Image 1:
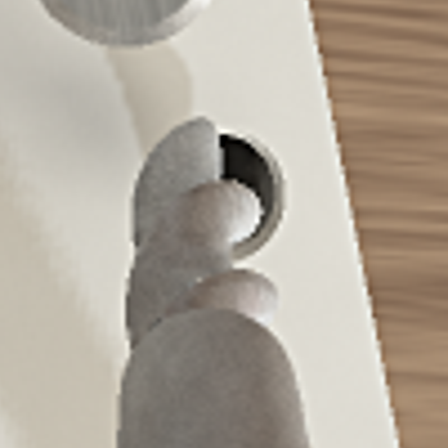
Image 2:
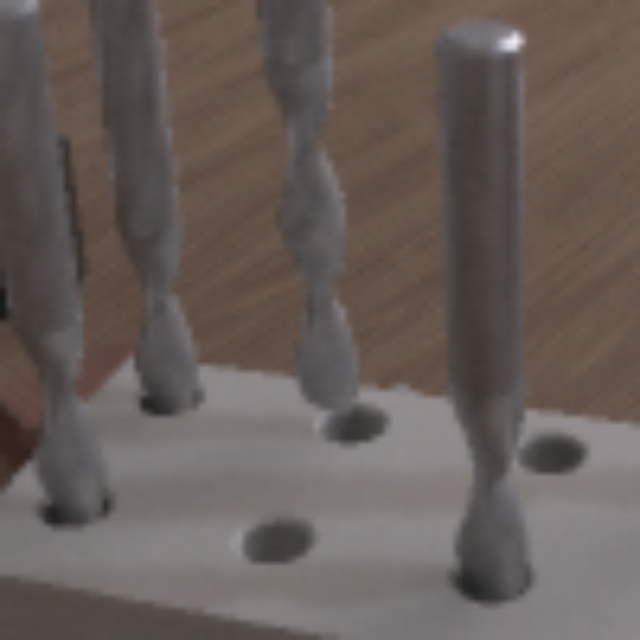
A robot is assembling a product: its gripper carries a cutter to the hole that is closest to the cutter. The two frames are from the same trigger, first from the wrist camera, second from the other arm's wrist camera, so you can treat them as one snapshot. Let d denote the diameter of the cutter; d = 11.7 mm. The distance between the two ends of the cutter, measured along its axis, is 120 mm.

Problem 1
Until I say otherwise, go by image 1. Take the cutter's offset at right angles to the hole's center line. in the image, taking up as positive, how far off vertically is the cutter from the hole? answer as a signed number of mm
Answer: +3.1 mm
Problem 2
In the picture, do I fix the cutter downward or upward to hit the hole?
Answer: Fix it downward in the picture.
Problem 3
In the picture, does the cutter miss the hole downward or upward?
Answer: It misses upward in the picture.
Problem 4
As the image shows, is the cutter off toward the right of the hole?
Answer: No
